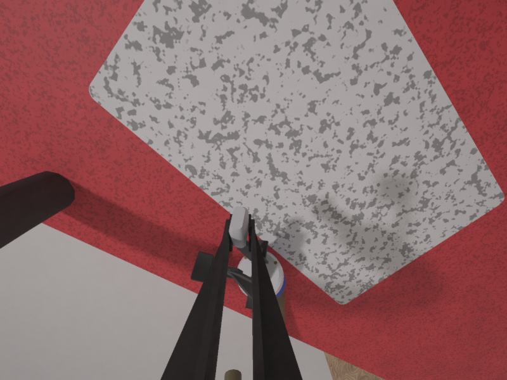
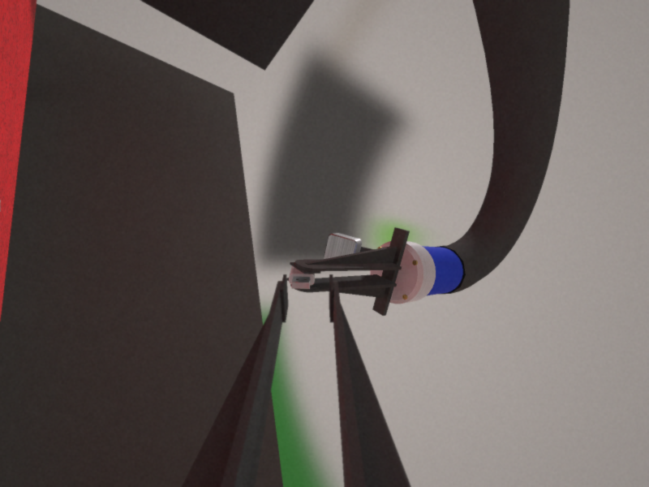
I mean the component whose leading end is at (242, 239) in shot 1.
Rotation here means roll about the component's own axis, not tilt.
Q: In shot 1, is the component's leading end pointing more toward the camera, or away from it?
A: away
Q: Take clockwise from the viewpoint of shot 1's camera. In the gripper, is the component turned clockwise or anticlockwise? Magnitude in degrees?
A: 10° clockwise
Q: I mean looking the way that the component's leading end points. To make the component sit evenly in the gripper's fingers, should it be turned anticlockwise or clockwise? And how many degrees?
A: 10° anticlockwise
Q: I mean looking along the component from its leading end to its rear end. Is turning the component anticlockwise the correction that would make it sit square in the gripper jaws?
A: no
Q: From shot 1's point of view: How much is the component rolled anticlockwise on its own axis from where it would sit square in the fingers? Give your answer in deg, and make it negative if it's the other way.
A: -10
